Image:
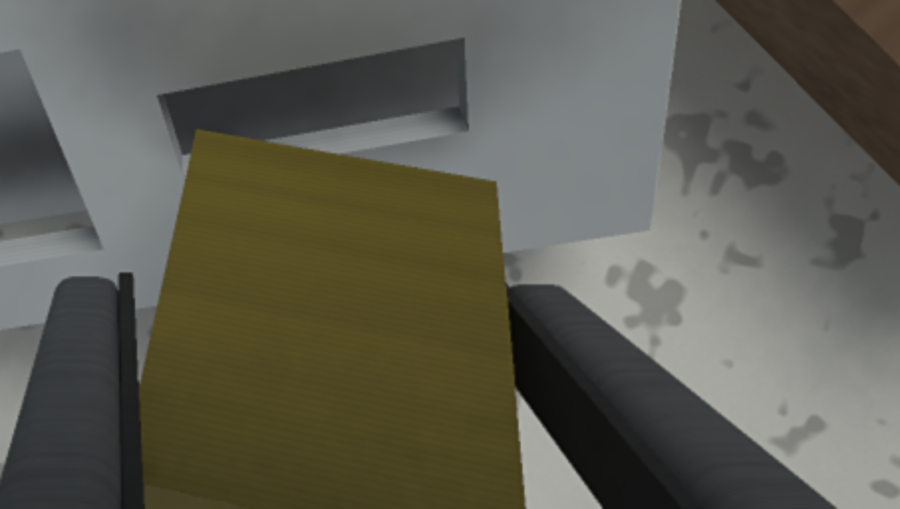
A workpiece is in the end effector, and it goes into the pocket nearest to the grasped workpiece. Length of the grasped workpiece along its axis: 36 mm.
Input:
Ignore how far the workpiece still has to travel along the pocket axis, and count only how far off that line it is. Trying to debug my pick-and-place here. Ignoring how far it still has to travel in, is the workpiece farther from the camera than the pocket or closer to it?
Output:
Farther
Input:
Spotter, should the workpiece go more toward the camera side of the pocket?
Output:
Yes
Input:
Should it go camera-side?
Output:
Yes.
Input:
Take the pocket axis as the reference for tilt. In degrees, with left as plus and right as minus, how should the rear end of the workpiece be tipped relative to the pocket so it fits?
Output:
-12°
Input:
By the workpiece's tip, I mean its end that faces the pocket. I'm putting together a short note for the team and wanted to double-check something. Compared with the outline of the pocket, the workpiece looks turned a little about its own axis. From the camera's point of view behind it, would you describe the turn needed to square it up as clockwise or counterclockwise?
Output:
Counterclockwise
